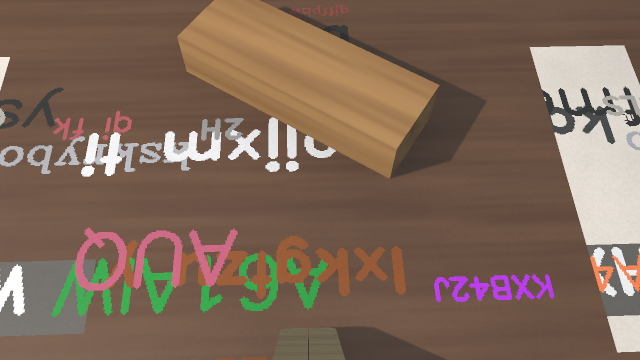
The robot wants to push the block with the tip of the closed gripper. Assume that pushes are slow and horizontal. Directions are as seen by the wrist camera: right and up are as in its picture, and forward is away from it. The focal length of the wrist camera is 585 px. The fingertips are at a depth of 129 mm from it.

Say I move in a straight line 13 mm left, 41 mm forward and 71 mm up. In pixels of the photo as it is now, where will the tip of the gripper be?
(267, 55)

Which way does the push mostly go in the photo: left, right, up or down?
up

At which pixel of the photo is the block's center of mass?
(305, 77)

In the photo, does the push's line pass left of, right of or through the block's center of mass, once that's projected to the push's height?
Left of it

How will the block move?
It slides, and turns clockwise by about 20° (seen from above).
